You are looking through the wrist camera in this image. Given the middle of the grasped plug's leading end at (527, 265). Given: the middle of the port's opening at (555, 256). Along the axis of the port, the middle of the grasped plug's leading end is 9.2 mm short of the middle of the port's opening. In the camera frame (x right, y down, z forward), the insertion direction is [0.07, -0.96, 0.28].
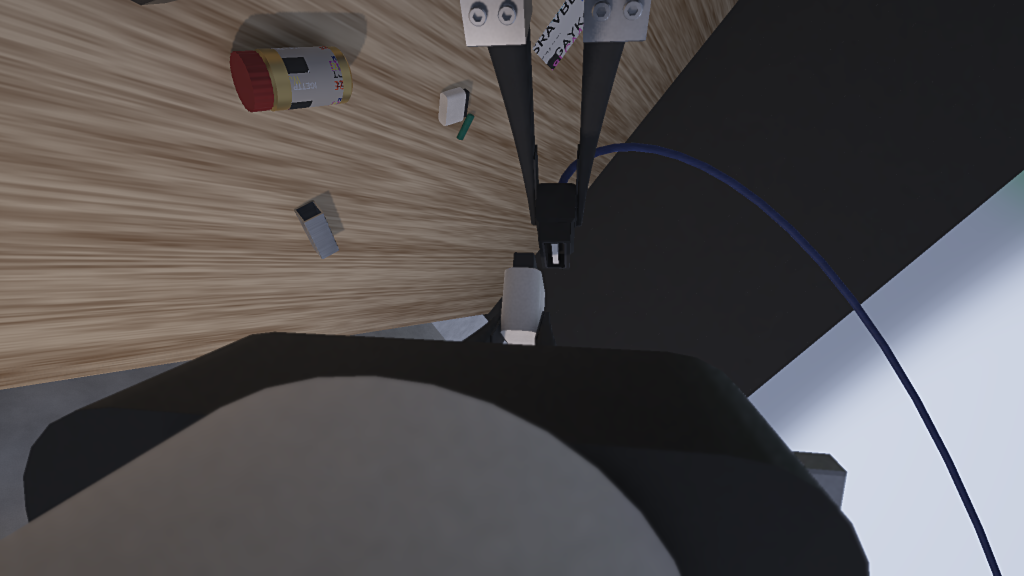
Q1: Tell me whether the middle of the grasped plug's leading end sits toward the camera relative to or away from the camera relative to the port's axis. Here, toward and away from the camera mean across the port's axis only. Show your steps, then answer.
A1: Leading end at (527, 265), port at (555, 256)
Gap along the axis ≈ 9.2 mm
Pushed straight in, it lands at (528, 243)
Its miss has a component of 11.5 px toward the camera
Scale that way ≈ 0.92 px/mm
Offset = 11.5 / 0.92 = 12.5 mm
So: toward

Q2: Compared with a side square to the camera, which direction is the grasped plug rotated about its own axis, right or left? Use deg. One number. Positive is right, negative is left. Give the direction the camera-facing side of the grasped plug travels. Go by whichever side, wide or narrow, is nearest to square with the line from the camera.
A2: -6

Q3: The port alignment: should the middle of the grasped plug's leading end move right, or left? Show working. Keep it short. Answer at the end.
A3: Leading end at (527, 265), port at (555, 256)
Gap along the axis ≈ 9.2 mm
Pushed straight in, it lands at (528, 243)
Its miss has a component of 27.0 px left
Scale that way ≈ 2.54 px/mm
Offset = 27.0 / 2.54 = 10.6 mm
So: right

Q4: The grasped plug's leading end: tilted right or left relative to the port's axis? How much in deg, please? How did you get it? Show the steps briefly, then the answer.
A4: Leading end at (527, 265)
20 mm back along its center line: (523, 317)
If it were straight, that would be at (523, 317)
The difference has a component of 0.1 px left
At about 2.74 px/mm, that's 0.1 / 2.74 = 0.0 mm
Its back end leans asin(0.0 / 20) = 0° that way
So: 0 degrees

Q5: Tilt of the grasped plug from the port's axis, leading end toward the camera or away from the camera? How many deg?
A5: 0 degrees

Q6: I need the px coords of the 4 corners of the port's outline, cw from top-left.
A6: (543, 242), (564, 243), (564, 267), (547, 267)

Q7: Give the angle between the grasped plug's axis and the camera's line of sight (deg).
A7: 70 degrees

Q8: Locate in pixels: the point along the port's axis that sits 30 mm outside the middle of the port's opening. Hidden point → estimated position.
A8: (551, 328)

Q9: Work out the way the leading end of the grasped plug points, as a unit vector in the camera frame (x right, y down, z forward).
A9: [0.07, -0.95, 0.29]

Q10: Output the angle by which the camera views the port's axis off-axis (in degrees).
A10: 69 degrees
